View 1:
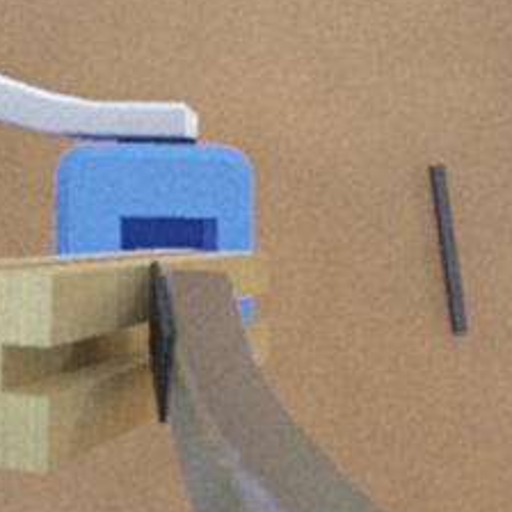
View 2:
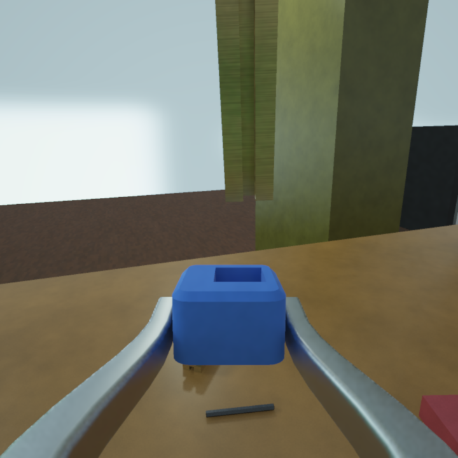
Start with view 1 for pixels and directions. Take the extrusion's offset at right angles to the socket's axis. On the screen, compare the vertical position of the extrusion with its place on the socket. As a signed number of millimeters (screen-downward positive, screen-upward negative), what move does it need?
-3.0 mm
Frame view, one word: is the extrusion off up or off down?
down
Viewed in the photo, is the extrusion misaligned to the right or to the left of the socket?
Right
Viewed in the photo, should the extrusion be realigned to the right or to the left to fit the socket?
Left
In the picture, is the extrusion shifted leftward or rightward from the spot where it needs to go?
It's shifted rightward.
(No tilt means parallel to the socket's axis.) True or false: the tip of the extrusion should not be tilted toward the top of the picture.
False
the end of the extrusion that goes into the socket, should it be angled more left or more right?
left
